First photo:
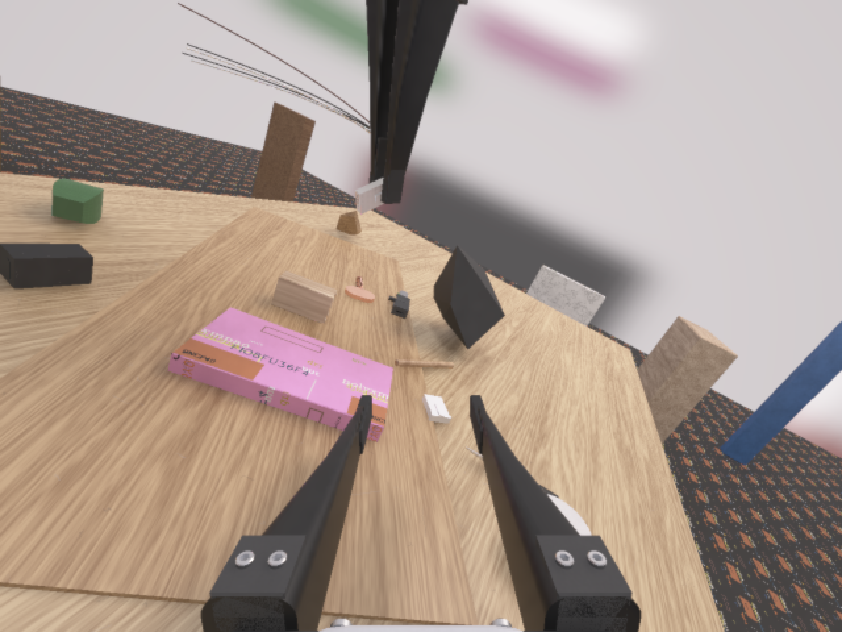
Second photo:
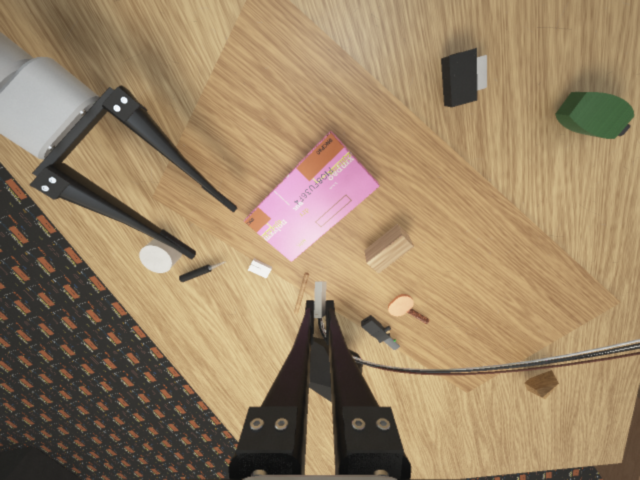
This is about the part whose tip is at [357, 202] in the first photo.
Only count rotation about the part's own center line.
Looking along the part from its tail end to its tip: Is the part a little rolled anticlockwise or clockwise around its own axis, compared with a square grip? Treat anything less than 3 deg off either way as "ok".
Anticlockwise

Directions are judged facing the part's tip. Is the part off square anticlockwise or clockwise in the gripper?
Clockwise

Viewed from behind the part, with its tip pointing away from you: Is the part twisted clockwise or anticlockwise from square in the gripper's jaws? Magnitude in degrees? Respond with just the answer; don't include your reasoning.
Anticlockwise, 13 deg

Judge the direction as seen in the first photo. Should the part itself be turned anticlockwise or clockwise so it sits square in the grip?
Anticlockwise
